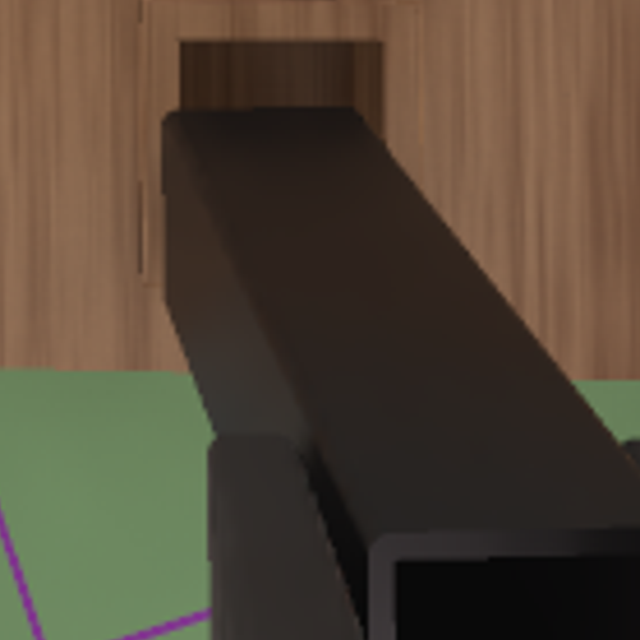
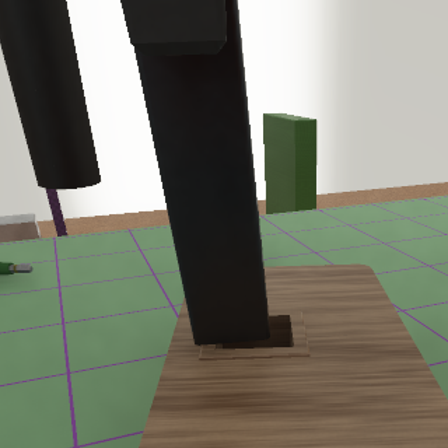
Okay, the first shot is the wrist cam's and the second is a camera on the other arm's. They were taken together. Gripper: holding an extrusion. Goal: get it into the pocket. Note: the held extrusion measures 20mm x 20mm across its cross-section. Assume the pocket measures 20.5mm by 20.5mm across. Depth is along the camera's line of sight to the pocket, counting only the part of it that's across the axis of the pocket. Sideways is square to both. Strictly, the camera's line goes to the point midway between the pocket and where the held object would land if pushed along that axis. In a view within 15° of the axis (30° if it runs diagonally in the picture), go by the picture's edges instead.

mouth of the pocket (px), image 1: x=282, y=144
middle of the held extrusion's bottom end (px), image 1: x=262, y=209
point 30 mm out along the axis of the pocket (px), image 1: x=328, y=242
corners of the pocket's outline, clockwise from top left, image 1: x=178, y=38, x=383, y=40, x=387, y=251, x=180, y=247
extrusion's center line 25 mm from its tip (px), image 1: x=321, y=314
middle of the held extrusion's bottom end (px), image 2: x=232, y=323
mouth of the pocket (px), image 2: x=254, y=331
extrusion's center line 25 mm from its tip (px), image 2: x=219, y=234
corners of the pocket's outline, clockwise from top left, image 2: x=219, y=317, x=289, y=314, x=294, y=346, x=215, y=349
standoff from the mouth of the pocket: 1.4 mm
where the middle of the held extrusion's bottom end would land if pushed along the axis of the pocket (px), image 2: x=233, y=328
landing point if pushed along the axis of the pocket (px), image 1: x=261, y=205
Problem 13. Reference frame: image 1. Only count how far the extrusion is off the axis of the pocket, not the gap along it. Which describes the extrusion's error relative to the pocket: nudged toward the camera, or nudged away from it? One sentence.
It's nudged away from the camera.
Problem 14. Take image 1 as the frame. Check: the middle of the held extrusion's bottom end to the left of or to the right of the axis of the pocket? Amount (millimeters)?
4.3 mm left
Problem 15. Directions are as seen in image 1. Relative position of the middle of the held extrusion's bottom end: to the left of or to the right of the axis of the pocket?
left
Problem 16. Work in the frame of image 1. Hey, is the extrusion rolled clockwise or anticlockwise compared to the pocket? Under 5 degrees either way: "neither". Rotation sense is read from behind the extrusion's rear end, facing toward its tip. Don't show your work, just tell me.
neither
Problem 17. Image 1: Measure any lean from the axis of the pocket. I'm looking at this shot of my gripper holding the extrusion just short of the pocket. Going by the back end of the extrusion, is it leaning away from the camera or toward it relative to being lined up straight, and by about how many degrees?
Away from the camera, 5°
